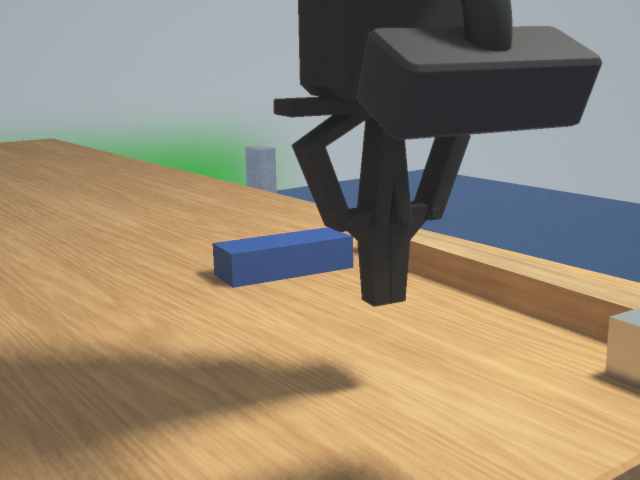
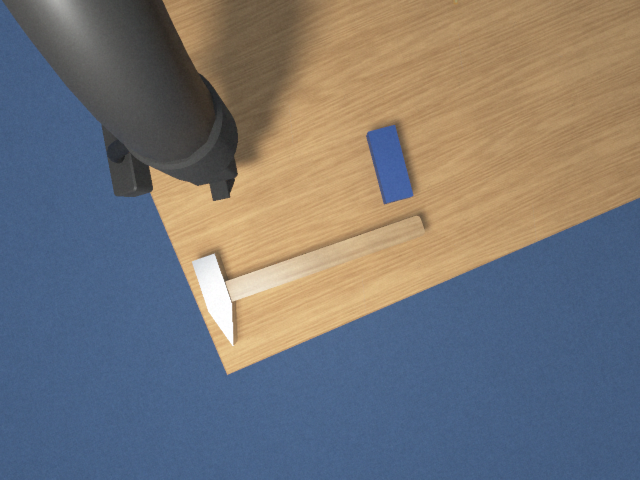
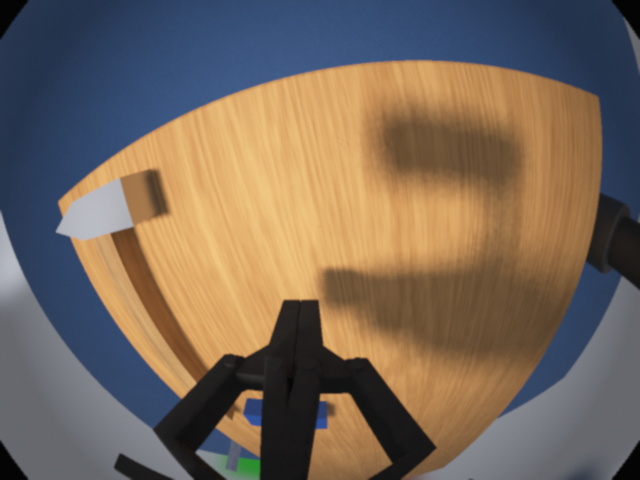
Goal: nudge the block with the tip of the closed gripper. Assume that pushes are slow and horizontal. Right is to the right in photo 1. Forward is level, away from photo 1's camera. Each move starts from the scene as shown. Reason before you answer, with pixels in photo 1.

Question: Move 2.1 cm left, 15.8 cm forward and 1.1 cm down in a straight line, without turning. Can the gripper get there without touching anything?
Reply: Path of the gripper's tip: [383, 300] to [330, 236]
Height above the table: 3.8 cm to 2.7 cm
Nothing is in the way.
Answer: Yes

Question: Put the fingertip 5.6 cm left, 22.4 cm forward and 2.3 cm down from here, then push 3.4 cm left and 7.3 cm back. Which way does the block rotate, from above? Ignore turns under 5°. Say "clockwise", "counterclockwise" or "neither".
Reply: Center of mass: [284, 255]
Path: [279, 232] to [218, 261]
Looking along the push, its line passes 2.5 cm right of the center of mass.
Pushing on the right turns it counterclockwise.
Answer: counterclockwise

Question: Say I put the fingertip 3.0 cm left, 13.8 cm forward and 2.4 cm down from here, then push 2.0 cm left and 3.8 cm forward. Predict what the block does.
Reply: Center of mass: [284, 255]
Path: [314, 267] to [284, 251]
The line of the push goes through the center of mass.
That leaves almost no lever to turn it.
Answer: It slides along with almost no turn.
